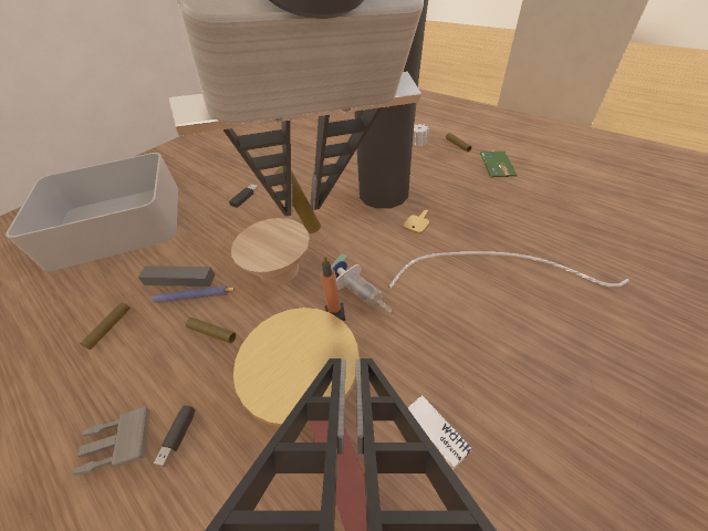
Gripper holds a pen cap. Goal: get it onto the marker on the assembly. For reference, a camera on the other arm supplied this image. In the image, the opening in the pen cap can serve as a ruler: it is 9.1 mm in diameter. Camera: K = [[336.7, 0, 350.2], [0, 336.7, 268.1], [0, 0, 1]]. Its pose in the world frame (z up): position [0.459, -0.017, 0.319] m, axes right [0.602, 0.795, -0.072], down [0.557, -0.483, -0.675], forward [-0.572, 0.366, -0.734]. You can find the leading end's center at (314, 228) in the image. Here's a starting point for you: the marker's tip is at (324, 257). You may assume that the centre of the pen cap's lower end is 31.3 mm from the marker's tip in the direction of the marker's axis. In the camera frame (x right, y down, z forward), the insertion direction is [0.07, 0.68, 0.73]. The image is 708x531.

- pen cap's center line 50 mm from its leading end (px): (284, 174)
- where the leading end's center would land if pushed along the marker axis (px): (320, 256)
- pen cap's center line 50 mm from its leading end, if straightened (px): (303, 171)
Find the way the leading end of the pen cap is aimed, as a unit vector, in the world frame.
[0.18, 0.20, -0.96]
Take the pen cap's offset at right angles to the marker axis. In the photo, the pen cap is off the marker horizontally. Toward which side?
The left side
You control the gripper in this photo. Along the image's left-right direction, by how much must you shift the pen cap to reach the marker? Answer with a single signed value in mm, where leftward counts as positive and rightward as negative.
-3.9 mm
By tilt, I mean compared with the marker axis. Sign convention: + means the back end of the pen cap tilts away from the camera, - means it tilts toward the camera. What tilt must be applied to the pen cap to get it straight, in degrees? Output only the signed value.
-4
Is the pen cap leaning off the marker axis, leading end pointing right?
yes
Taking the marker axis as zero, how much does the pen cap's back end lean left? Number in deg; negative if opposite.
15
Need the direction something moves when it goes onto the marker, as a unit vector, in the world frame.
[0.00, 0.00, -1.00]
